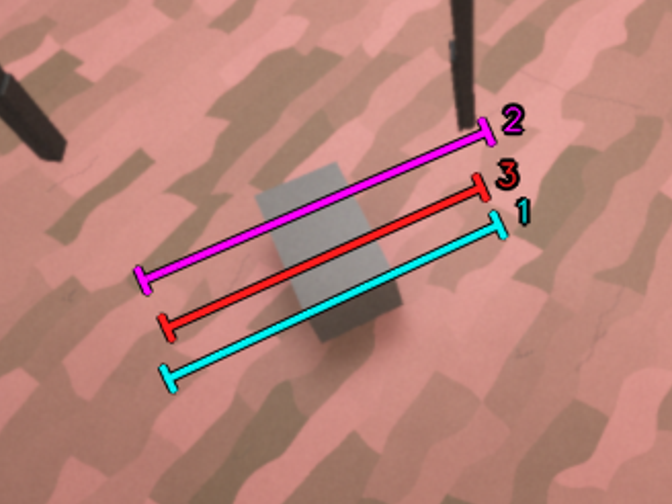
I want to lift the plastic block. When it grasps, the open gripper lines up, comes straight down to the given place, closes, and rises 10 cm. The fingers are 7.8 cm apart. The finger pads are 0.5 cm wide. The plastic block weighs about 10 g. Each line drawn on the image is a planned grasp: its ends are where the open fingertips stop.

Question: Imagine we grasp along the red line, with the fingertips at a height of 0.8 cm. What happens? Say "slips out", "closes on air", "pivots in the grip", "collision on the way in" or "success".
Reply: success
